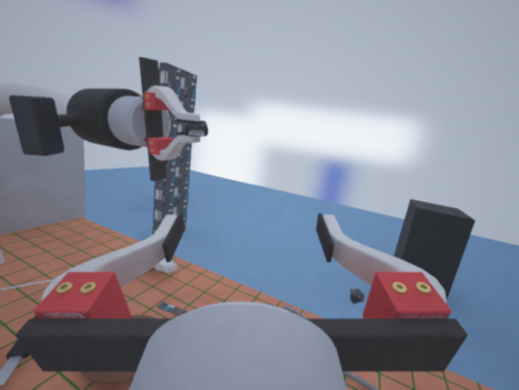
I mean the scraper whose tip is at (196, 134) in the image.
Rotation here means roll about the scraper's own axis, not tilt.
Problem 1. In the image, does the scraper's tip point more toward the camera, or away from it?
toward
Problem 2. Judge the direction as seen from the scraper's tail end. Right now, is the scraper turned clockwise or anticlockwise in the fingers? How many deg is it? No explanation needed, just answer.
0°
